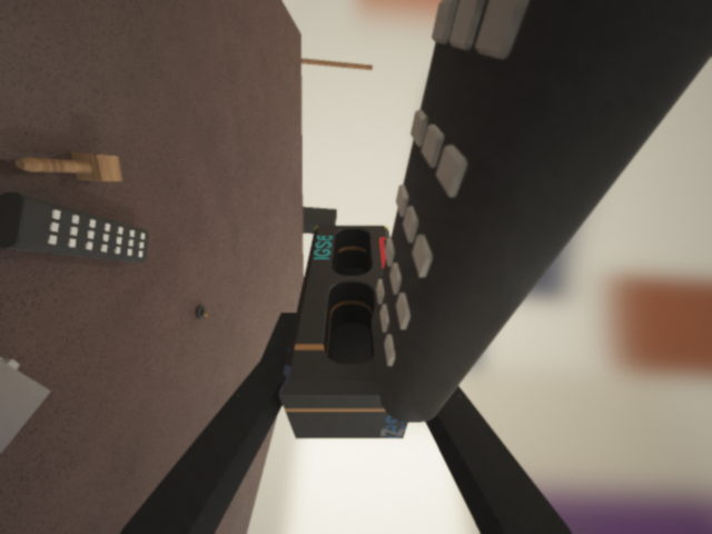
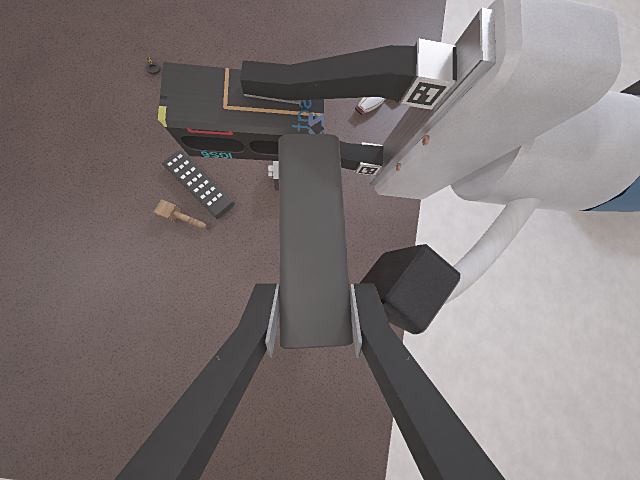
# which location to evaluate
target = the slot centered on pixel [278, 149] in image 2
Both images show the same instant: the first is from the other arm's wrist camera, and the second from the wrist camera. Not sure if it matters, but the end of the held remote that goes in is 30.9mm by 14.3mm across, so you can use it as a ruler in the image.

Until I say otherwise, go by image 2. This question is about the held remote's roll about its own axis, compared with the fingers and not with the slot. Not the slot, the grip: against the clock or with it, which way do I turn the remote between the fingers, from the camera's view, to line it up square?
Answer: against
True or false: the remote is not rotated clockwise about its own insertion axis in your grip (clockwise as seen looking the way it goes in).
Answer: False
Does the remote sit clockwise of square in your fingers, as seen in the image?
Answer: Yes
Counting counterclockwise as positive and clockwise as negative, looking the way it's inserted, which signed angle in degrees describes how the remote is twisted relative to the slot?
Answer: 3°
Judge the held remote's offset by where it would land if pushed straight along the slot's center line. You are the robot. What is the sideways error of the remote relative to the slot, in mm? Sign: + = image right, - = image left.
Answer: +16.1 mm
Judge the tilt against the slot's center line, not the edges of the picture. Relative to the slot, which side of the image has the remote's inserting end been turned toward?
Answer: Left
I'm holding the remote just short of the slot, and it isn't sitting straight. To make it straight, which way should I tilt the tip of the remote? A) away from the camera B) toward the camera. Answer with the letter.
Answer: B
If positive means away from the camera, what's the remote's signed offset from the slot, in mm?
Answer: -13.4 mm
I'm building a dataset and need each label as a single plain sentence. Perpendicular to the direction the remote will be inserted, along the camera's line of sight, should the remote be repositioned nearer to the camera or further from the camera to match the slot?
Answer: It should be repositioned further from the camera.
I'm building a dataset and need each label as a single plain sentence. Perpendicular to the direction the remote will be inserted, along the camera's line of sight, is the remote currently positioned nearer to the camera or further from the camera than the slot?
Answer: It is positioned nearer to the camera.
